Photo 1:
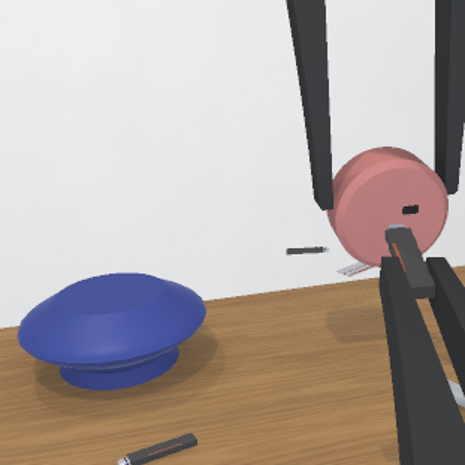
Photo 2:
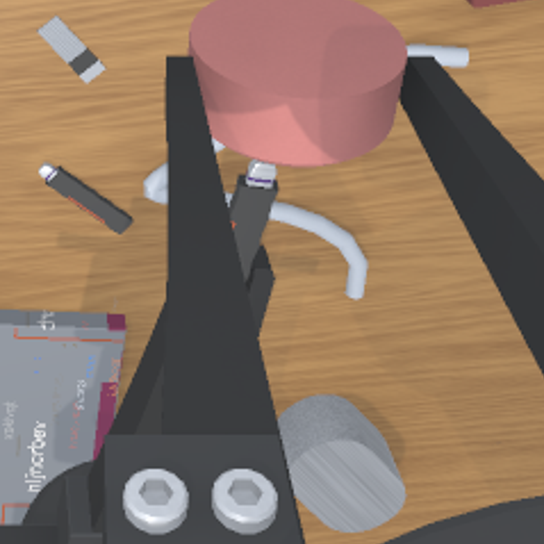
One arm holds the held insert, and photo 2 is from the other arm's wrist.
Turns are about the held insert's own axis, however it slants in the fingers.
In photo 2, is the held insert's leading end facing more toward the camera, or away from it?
Toward
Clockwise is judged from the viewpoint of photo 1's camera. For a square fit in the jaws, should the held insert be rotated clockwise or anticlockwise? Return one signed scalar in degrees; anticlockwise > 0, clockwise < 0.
-5.9
